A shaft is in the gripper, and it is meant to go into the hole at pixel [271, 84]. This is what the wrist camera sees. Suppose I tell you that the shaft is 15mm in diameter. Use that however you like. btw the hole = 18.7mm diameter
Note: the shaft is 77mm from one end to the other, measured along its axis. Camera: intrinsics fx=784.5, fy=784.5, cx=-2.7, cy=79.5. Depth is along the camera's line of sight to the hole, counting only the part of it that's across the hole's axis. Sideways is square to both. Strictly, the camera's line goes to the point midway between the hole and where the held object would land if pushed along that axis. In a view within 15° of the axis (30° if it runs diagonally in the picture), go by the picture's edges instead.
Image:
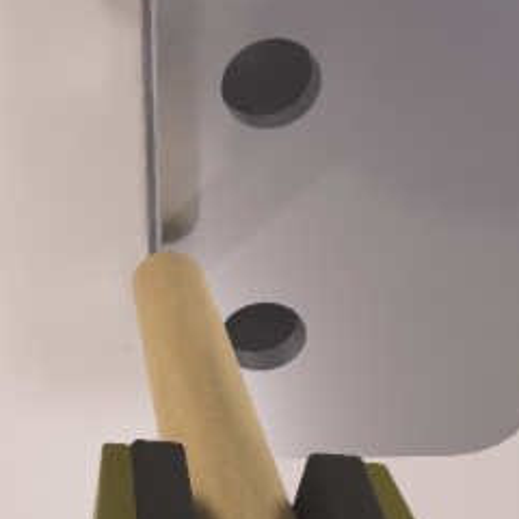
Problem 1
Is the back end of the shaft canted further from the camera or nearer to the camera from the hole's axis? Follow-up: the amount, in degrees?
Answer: 6.9° nearer
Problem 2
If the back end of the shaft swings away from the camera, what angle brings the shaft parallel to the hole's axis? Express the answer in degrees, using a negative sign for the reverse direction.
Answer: +6.9
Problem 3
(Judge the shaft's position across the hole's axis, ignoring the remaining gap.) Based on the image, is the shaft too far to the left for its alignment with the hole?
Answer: Yes
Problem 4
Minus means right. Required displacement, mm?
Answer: -32.3 mm
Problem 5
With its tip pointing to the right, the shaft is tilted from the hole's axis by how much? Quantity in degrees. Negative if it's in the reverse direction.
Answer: -2.5
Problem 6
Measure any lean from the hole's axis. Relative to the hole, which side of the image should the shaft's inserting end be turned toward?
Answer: Right
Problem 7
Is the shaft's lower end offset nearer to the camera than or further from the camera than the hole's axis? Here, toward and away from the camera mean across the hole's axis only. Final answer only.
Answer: Further
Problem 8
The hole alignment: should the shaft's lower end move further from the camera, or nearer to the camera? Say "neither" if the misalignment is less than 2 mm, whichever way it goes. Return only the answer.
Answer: Nearer
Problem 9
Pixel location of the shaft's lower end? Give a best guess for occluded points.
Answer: (168,282)
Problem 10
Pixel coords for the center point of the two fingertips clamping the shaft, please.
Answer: (230,504)
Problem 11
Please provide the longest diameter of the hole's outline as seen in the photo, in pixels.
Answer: 102
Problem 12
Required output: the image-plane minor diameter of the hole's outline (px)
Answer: 88
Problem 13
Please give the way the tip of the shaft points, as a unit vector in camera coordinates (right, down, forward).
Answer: [0.07, -0.25, 0.97]
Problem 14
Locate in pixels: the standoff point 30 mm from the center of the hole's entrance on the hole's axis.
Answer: (321,157)
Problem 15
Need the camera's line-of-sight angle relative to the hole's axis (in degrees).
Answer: 26.8
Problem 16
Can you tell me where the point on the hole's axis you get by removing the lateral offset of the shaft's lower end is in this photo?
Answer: (281,99)
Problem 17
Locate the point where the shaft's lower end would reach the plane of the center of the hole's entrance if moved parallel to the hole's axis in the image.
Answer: (163,262)
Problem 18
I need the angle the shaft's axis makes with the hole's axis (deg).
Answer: 7.3
